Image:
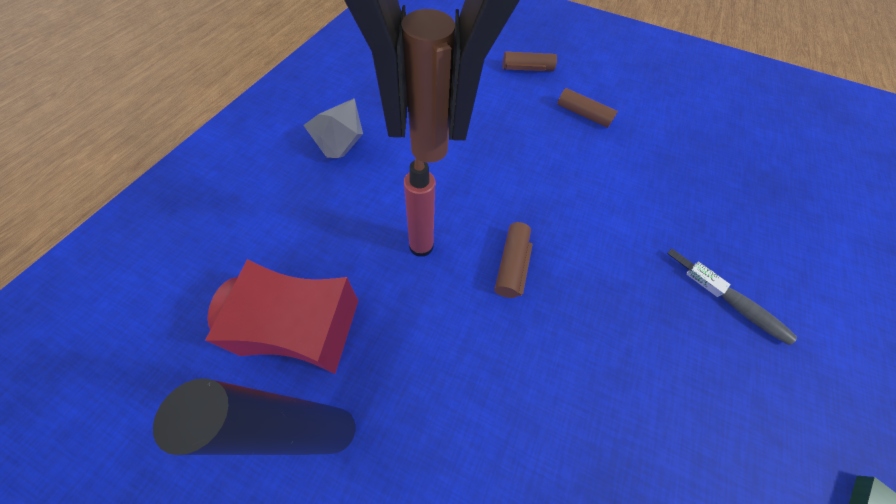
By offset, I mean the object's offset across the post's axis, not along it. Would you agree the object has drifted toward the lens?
Yes
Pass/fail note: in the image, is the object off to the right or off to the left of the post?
Off to the right
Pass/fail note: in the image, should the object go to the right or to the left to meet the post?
To the left
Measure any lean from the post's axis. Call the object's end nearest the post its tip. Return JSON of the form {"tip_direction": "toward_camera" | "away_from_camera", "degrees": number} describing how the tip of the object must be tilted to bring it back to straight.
{"tip_direction": "toward_camera", "degrees": 2}
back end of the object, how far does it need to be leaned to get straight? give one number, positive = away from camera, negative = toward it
+2°
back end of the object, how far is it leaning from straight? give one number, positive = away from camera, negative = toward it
-2°
